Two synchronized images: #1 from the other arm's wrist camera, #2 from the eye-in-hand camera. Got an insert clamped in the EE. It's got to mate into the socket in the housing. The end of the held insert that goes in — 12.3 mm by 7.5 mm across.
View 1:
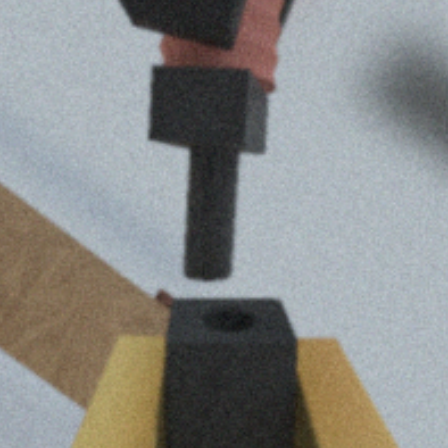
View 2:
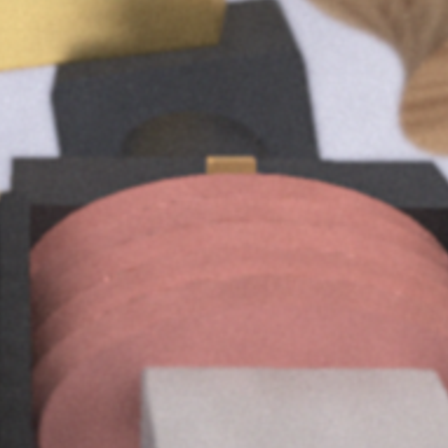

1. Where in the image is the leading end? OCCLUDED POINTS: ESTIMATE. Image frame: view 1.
[207, 275]

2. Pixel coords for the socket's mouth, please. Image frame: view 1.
[229, 318]

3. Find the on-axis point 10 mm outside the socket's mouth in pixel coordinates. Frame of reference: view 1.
[230, 254]

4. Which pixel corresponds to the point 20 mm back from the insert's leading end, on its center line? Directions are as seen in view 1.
[215, 143]

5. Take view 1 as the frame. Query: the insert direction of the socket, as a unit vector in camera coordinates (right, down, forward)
[-0.01, 0.98, 0.20]

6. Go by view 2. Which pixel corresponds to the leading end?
[190, 150]

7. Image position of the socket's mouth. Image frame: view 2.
[190, 165]

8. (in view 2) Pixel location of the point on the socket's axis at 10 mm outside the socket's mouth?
[194, 202]

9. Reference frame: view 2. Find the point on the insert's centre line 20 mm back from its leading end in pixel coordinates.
[221, 242]

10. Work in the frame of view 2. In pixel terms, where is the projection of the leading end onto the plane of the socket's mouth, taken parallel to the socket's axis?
[187, 128]

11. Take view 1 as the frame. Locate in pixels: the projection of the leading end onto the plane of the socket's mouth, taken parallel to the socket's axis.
[207, 317]

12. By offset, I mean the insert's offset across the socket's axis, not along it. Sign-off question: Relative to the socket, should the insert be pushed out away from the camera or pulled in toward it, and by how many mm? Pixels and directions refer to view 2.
Out away from the camera, 3 mm

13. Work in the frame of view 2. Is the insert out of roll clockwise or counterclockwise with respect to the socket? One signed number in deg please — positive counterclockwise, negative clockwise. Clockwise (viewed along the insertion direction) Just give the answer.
-10
